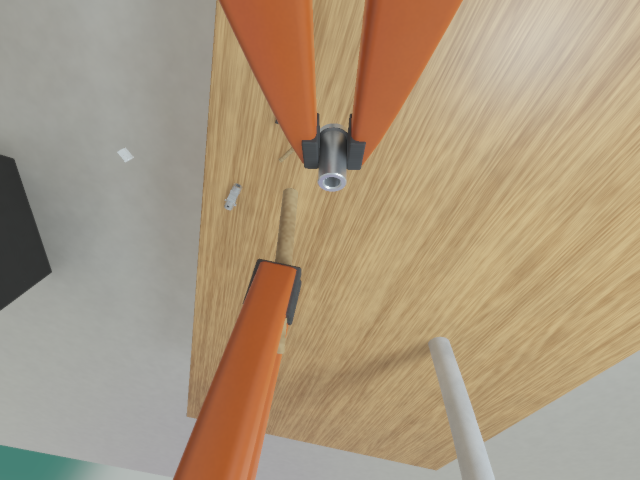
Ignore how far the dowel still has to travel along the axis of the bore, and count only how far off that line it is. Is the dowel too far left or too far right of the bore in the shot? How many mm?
Left, 16.4 mm
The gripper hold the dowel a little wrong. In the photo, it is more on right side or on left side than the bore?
Left side
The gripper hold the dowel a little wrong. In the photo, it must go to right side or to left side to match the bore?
Right side
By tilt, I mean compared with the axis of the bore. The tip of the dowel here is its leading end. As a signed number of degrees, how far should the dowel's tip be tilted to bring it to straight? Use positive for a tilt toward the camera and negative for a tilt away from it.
-2°
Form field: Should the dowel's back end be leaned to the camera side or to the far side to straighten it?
The back end should be leaned 2° to the camera side.
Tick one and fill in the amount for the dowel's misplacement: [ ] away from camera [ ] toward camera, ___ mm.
Away from camera, 5.3 mm
